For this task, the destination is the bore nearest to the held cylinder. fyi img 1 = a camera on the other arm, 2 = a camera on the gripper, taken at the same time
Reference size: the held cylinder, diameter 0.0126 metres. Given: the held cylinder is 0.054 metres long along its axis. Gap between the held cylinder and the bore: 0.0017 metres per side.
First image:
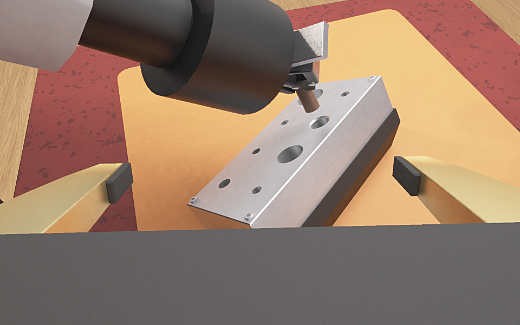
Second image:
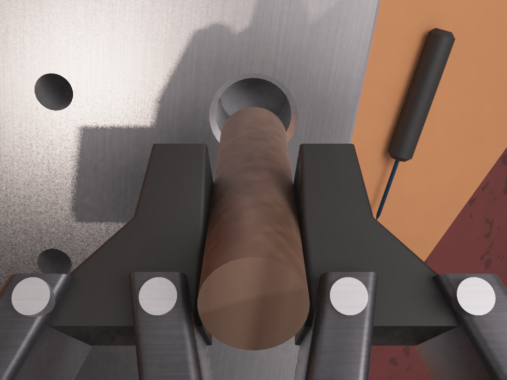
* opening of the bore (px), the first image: (319, 122)
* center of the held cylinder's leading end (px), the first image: (312, 108)
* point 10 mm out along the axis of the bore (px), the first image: (314, 112)
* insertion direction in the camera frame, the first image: [0.46, 0.76, 0.45]
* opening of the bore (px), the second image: (253, 116)
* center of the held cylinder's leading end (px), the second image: (253, 138)
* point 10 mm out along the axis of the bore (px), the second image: (253, 132)
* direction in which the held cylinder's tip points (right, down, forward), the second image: [0.00, -0.42, 0.91]
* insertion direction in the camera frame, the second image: [0.00, -0.42, 0.91]
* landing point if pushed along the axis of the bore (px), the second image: (253, 116)
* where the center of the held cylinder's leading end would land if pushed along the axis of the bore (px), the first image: (319, 122)
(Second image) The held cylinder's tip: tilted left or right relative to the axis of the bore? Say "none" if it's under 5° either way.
none
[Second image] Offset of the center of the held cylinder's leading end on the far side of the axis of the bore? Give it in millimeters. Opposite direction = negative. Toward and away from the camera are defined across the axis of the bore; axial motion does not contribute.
-0.1
